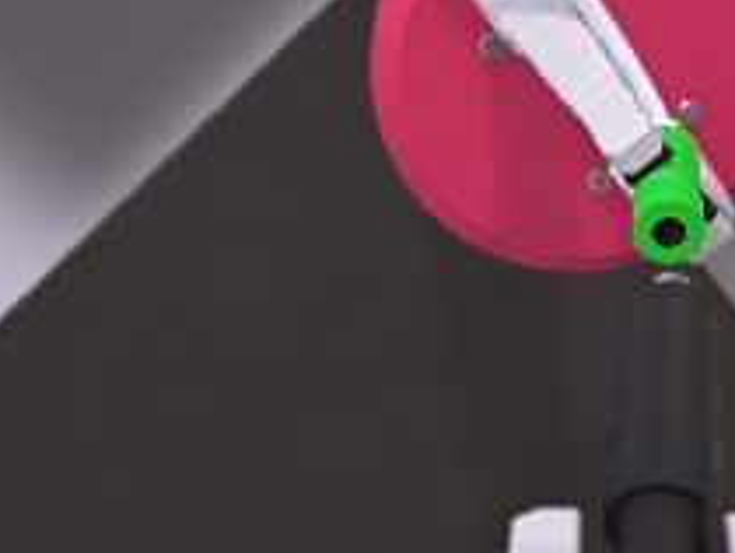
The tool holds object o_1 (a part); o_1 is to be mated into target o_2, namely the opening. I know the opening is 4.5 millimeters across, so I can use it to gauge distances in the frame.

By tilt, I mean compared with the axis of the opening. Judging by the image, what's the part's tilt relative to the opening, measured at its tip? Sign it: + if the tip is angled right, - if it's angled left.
2°
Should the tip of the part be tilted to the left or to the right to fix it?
The tip should be tilted to the left.
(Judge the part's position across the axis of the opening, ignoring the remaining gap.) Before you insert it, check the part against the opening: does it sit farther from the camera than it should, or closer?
Closer
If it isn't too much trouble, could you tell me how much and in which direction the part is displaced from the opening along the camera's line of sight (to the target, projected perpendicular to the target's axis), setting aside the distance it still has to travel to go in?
9.5 mm toward the camera
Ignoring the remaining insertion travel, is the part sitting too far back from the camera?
No.
